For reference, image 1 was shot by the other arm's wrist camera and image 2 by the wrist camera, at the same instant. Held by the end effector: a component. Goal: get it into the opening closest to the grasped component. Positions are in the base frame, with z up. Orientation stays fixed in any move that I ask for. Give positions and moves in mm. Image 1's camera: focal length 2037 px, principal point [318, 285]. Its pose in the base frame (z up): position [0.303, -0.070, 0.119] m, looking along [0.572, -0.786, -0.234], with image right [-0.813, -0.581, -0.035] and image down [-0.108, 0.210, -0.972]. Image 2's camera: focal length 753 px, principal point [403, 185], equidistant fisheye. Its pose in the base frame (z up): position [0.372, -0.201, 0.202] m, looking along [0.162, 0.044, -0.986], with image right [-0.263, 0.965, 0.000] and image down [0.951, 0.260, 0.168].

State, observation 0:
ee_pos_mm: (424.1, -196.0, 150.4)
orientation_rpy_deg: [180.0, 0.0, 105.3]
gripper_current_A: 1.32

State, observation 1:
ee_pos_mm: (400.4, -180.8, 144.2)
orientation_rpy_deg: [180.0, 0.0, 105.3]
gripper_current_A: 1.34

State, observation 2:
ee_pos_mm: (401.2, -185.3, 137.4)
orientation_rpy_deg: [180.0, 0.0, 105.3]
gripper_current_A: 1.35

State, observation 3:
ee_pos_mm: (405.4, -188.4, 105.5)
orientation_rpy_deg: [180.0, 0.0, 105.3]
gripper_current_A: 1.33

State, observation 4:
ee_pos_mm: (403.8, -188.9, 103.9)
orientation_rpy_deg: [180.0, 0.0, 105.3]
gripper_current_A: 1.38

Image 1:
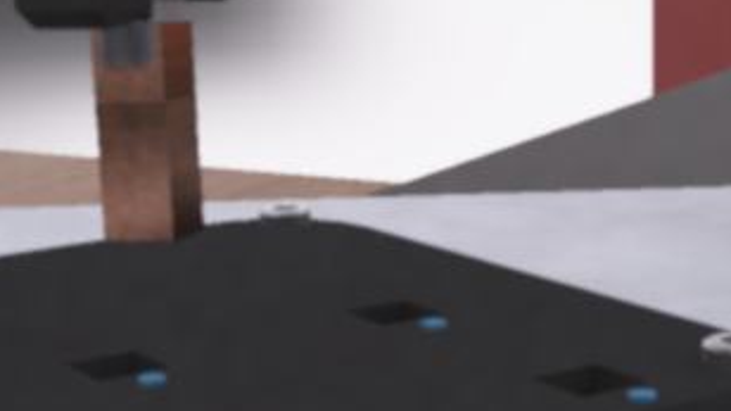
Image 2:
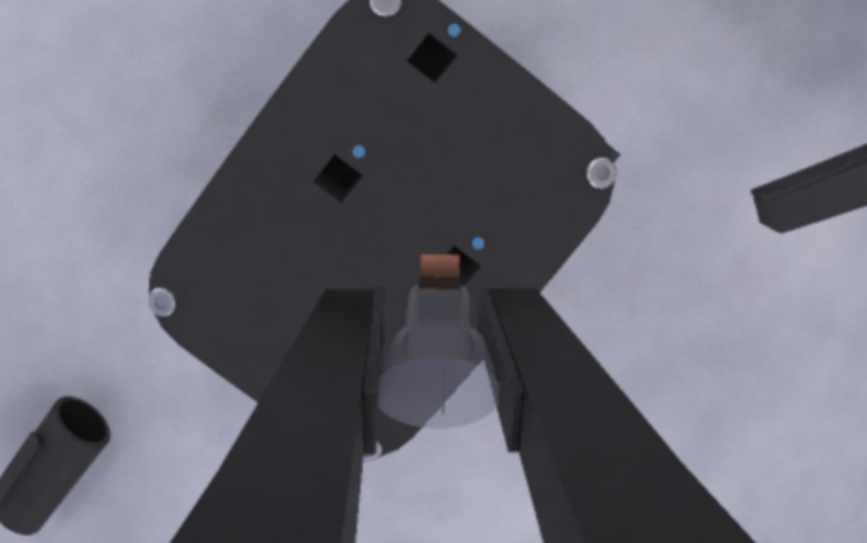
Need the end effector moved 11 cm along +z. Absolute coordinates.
(403.8, -188.9, 213.9)
